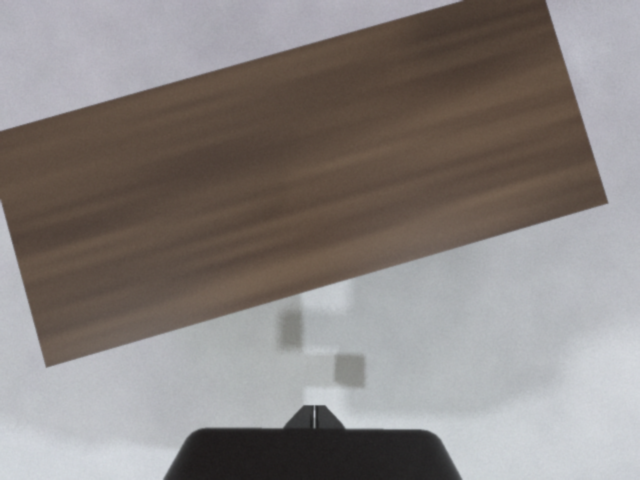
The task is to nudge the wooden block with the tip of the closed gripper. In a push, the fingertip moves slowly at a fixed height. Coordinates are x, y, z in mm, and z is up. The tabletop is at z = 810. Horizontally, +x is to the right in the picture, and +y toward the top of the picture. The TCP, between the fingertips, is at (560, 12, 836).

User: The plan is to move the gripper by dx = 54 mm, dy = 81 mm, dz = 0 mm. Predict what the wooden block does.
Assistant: It slides, and turns counterclockwise by about 20° (seen from above).

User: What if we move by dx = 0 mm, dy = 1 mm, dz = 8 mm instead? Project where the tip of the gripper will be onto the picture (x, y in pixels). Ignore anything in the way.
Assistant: (314, 424)
